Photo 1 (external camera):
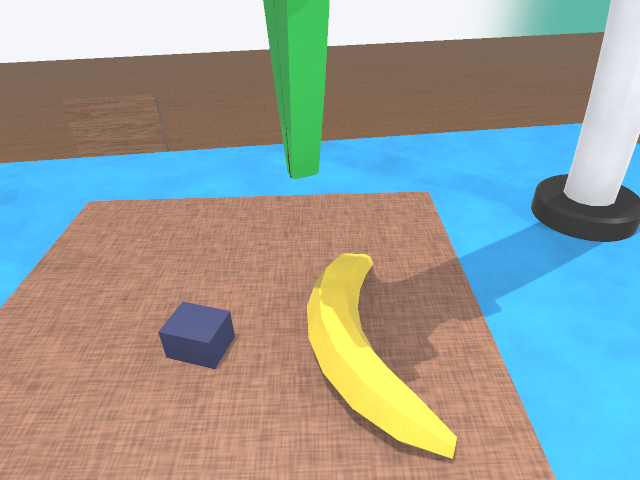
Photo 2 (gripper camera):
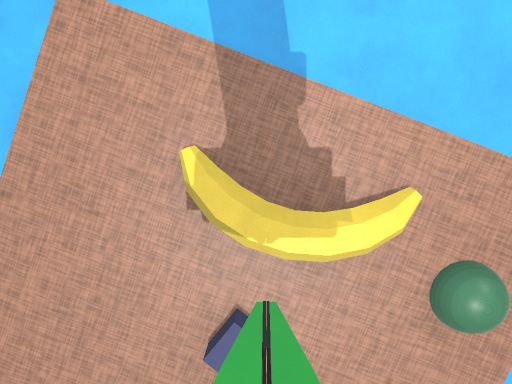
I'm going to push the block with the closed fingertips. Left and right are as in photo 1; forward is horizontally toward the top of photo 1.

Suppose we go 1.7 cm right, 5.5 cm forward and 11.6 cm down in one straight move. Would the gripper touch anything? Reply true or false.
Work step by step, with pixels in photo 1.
Path of the gripper's tip: (303, 174) to (334, 278)
Height above the table: 12.1 cm to 0.6 cm
After 10.4 cm, a finger hits the banana at (326, 267).
Answer: true
